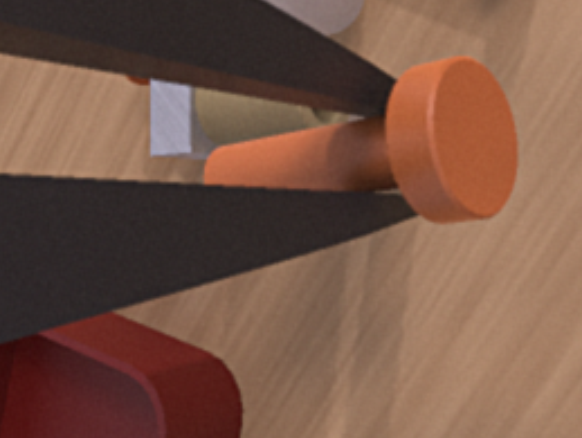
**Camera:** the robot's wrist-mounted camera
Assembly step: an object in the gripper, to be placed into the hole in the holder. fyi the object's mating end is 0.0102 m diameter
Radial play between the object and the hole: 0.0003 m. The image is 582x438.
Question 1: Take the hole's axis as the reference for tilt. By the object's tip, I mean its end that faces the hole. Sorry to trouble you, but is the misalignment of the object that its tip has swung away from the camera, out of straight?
Yes
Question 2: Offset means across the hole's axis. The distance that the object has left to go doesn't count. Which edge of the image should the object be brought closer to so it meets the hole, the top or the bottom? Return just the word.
top
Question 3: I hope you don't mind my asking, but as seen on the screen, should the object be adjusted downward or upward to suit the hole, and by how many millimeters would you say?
Upward, 12.5 mm
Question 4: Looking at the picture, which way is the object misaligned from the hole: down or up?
Down
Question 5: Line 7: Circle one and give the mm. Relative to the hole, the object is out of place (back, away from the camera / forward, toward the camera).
Forward, toward the camera, 28.6 mm
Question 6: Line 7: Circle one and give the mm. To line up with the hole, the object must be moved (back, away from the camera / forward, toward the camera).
Back, away from the camera, 28.6 mm
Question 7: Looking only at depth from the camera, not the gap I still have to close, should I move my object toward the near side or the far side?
Toward the far side.
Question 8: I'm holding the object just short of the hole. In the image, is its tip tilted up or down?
Down
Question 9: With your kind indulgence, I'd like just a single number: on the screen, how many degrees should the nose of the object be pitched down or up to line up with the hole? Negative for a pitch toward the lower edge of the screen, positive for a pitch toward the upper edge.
+4.6°
